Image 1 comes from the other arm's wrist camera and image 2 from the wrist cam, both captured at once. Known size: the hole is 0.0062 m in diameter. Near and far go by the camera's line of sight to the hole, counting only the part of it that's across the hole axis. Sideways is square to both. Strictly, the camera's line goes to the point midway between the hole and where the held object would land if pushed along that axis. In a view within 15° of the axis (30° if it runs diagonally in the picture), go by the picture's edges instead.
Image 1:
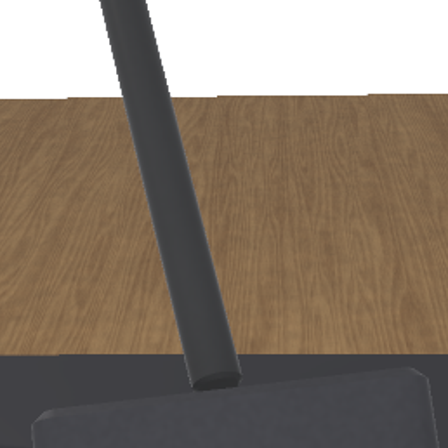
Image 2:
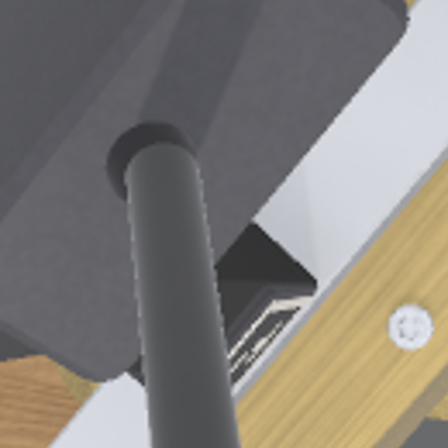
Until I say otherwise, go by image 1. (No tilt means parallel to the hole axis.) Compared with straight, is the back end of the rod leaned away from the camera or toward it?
Away from the camera

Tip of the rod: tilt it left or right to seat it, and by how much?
Left by 7°
